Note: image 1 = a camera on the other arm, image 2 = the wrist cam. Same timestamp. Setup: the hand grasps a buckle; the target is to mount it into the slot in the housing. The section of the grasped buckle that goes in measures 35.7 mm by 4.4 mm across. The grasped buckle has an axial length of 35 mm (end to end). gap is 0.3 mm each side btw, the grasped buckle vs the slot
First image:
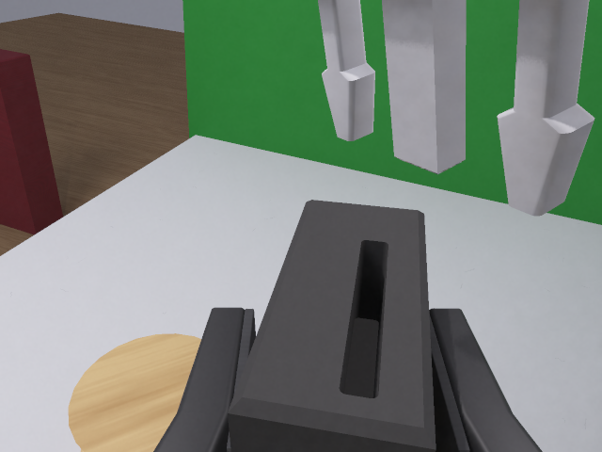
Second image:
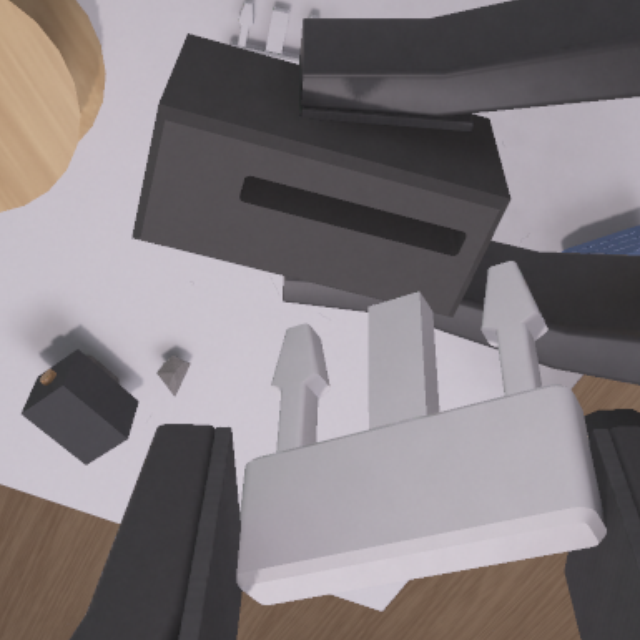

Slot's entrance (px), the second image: (354, 217)
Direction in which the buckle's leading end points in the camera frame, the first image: [0.18, 0.84, 0.52]
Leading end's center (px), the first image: (428, 161)
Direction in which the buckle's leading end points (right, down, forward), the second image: [0.03, -0.71, 0.70]
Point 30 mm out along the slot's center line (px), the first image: (388, 117)

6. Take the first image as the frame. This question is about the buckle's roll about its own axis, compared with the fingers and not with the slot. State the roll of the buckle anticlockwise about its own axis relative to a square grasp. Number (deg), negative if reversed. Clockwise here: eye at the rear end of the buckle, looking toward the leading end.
26

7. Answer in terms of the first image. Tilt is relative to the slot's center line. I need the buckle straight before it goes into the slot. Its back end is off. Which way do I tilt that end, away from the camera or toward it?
Away from the camera.

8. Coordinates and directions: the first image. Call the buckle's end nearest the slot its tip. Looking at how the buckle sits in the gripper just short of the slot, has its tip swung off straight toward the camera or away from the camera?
Its tip has swung 3° away from the camera.

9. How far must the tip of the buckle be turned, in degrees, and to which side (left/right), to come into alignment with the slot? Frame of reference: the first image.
10 degrees, left

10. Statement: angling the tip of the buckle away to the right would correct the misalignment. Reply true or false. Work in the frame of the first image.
false
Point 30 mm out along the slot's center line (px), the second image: (353, 344)

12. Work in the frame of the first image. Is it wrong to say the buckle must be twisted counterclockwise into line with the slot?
Yes

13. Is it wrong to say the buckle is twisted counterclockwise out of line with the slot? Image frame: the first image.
No
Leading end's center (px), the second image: (400, 306)
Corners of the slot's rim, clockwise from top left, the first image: (361, 239), (388, 242), (378, 399), (338, 393)

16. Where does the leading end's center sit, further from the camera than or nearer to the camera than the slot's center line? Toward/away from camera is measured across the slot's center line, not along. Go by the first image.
Nearer

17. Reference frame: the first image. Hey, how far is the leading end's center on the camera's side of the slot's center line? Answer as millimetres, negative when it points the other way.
4.5
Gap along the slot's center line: 26.6 mm
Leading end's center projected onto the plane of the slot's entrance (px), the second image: (393, 197)

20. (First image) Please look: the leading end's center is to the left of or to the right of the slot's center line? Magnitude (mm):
5.5 mm right

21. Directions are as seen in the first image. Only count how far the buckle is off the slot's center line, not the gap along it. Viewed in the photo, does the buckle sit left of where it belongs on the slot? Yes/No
No
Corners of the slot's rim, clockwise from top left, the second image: (245, 174), (468, 232), (456, 257), (238, 200)
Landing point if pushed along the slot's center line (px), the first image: (402, 329)
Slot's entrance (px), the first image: (368, 303)
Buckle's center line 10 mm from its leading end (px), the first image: (425, 78)
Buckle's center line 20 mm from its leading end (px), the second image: (405, 440)

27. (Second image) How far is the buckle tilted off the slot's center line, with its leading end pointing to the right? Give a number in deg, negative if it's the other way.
1

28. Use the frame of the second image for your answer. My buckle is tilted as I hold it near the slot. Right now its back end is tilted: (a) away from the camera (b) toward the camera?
a
